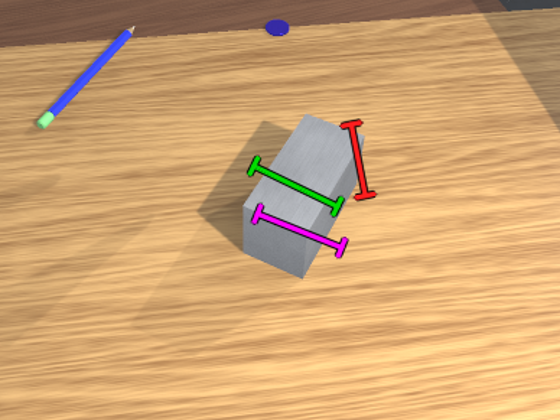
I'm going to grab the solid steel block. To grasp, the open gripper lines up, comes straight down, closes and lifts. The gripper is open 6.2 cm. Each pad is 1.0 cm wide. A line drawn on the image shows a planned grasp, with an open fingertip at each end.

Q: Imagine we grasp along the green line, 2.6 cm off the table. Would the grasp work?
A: Yes
